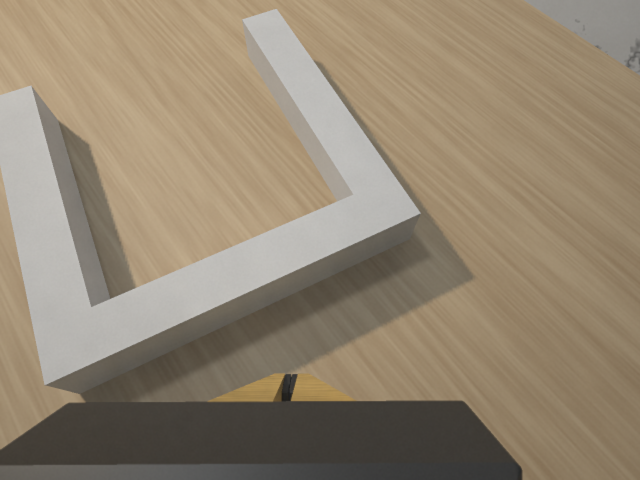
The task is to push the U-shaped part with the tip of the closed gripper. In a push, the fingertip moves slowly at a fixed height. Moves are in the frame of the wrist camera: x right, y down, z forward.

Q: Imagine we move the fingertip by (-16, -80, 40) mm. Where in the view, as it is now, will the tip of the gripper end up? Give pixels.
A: (264, 188)

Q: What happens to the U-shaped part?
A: It slides, and turns counterclockwise by about 15° (seen from above).

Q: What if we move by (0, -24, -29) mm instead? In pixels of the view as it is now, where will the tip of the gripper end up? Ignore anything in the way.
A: (285, 333)

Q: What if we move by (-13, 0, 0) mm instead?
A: (258, 379)

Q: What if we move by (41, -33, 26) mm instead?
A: (387, 287)
